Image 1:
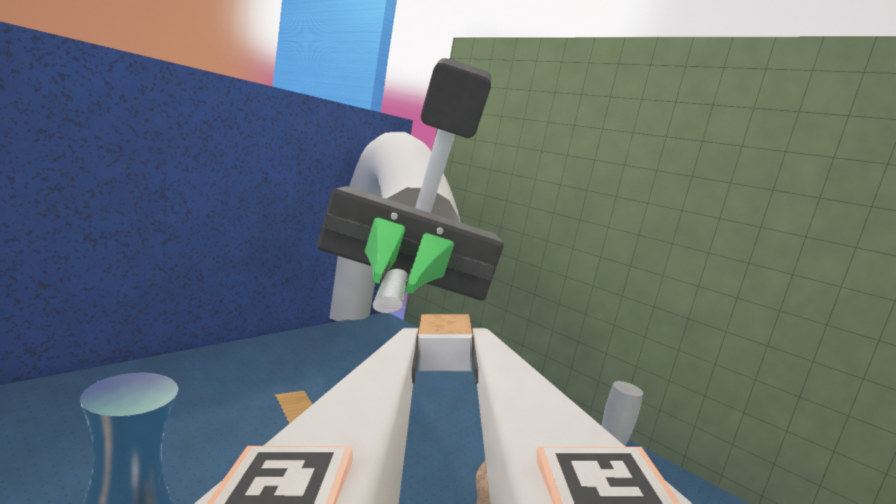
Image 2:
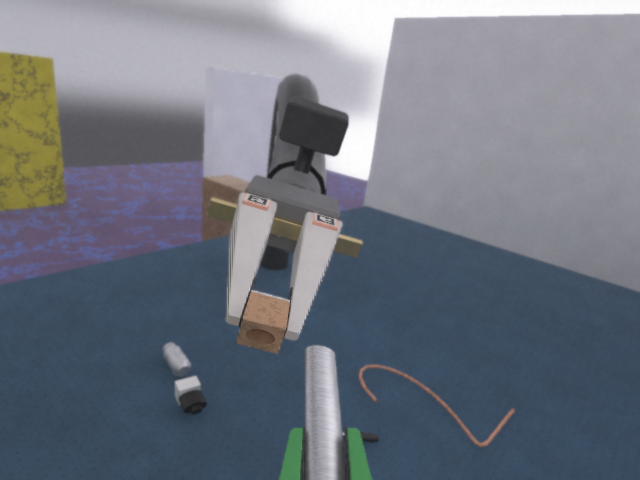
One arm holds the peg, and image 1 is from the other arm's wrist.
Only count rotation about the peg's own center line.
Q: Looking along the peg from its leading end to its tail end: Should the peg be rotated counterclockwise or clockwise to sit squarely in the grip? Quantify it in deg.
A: clockwise, 19.5°
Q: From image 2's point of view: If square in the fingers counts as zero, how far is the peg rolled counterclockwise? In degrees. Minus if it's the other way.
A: -19.5
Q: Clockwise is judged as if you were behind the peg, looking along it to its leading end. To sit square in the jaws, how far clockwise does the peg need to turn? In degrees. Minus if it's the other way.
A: -19.5
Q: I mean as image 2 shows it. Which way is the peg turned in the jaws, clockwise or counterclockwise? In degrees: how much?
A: clockwise, 19.5°
